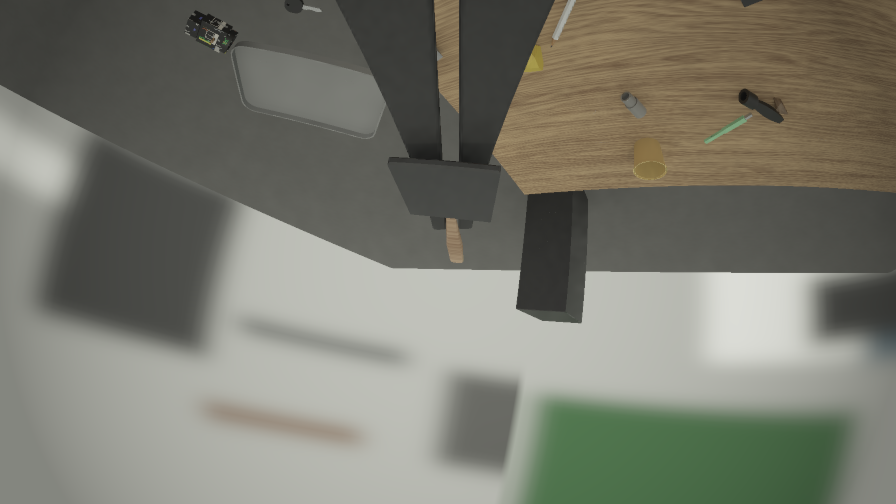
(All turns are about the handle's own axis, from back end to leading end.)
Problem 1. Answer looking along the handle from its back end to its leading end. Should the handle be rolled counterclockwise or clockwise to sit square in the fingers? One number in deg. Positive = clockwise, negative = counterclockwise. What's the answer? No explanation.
-8
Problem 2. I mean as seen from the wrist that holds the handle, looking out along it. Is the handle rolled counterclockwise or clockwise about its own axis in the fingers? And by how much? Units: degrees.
clockwise, 8°
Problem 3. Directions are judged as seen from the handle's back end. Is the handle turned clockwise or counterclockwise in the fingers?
clockwise
